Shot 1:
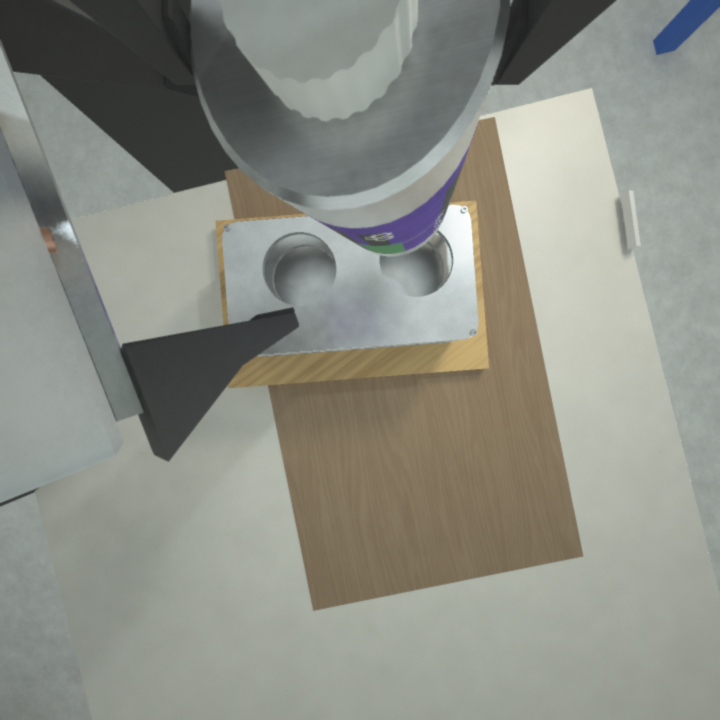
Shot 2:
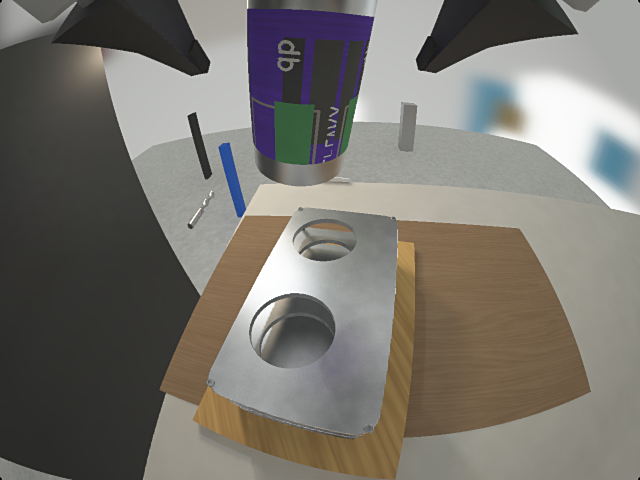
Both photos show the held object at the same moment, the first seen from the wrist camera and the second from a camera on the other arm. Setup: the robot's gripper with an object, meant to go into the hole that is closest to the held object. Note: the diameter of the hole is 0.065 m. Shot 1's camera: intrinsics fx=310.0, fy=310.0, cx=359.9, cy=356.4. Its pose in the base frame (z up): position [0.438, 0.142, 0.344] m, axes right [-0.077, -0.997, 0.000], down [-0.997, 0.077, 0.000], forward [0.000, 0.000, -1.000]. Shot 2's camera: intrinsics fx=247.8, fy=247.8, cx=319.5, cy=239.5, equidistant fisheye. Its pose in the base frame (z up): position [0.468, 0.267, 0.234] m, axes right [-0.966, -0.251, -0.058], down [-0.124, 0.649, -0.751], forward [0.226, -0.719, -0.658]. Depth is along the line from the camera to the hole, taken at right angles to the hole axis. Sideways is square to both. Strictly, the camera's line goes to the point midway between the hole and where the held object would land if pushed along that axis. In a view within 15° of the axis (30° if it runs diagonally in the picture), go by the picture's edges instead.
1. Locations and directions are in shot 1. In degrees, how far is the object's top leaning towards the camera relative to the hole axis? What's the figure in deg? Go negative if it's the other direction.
+16
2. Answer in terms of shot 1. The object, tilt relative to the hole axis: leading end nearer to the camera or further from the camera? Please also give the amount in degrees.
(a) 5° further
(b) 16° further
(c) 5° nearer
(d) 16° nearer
b
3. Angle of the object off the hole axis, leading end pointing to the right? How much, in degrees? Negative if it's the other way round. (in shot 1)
+5
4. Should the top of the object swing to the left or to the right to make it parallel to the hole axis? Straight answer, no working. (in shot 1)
right
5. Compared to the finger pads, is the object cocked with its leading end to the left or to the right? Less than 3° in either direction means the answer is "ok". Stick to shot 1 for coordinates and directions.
right
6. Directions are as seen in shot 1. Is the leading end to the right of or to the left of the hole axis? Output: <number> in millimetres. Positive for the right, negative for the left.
-29.8
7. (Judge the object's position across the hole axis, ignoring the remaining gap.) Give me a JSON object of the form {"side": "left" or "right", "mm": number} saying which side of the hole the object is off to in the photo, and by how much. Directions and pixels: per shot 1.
{"side": "left", "mm": 29.8}
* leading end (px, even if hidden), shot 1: (393, 199)
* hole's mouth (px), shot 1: (416, 259)
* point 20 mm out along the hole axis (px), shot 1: (420, 252)
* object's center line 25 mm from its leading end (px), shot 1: (388, 186)
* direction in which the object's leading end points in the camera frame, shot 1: [0.19, -0.23, 0.96]
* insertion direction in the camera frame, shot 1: [0.00, 0.00, 1.00]
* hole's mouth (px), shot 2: (324, 237)
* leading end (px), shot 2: (299, 158)
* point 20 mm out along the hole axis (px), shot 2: (323, 222)
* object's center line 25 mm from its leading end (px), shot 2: (301, 127)
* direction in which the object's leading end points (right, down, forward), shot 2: [-0.10, 0.56, 0.82]
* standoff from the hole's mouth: 97.3 mm
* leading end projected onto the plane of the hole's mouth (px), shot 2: (310, 258)
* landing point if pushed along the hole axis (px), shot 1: (381, 256)
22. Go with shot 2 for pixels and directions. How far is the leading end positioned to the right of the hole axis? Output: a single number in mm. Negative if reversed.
-14.9
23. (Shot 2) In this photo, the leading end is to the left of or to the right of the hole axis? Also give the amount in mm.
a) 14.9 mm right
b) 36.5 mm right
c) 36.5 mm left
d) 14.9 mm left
d
